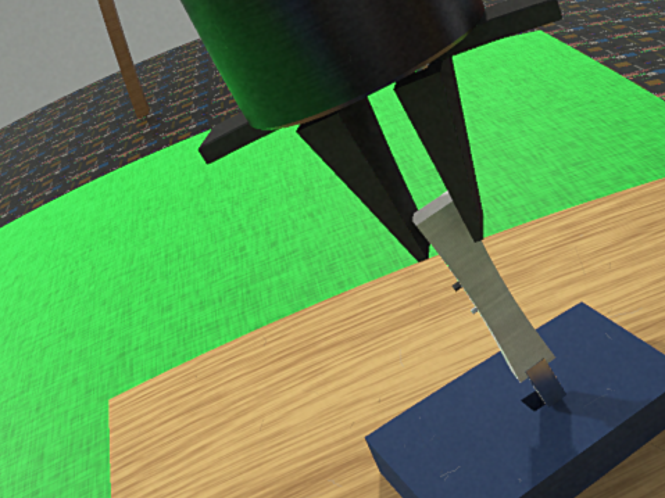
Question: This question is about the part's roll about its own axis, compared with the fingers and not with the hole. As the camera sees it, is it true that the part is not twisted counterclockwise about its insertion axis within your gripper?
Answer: No

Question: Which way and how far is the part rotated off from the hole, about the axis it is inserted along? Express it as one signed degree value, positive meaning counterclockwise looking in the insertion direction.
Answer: -12.6°

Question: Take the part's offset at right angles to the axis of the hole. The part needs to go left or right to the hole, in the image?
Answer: Left

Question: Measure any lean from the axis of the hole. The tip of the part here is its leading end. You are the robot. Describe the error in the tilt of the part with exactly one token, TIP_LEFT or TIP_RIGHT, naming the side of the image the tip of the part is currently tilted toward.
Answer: TIP_RIGHT

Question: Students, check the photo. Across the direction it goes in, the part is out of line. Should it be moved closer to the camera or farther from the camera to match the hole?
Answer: Farther

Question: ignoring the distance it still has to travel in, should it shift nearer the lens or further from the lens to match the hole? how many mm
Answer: further from the lens, 1.4 mm
